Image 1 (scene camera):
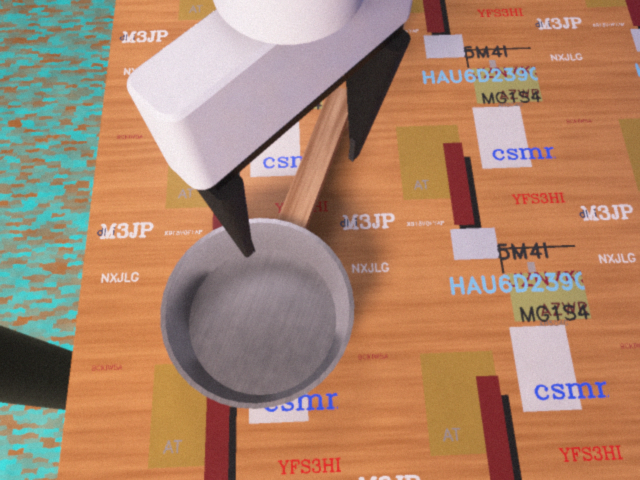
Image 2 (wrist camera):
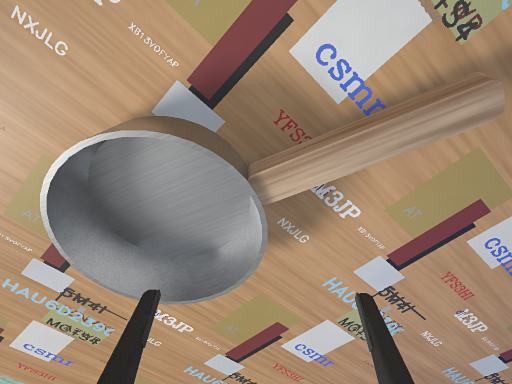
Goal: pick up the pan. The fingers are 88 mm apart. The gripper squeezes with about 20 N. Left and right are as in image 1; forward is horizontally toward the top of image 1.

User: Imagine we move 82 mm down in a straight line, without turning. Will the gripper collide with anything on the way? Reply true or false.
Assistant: false
